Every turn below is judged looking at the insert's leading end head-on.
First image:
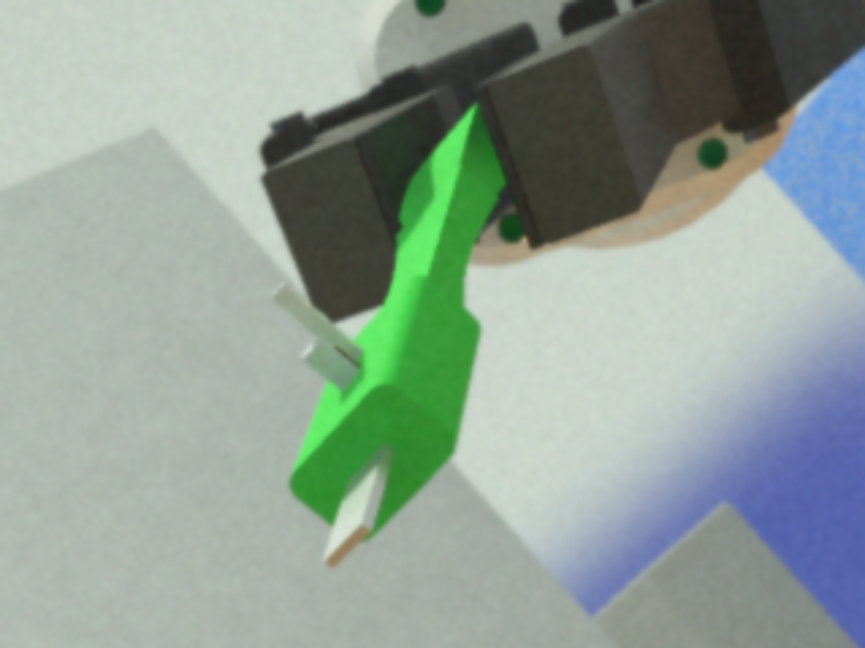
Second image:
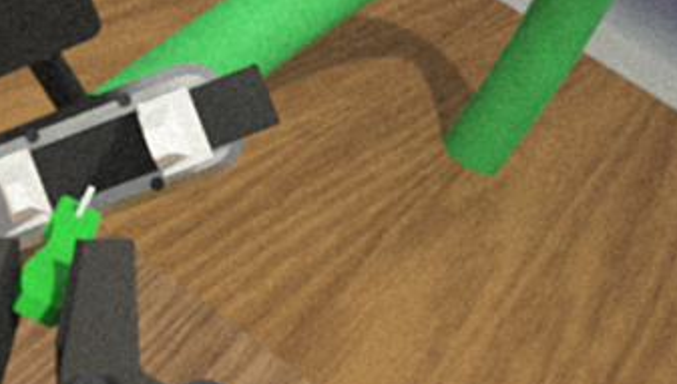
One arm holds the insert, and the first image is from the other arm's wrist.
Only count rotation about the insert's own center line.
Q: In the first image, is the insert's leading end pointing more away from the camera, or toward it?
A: Toward
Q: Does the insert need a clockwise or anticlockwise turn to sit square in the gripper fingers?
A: Clockwise
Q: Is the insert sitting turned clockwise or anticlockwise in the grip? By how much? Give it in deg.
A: Anticlockwise, 26.7 degrees
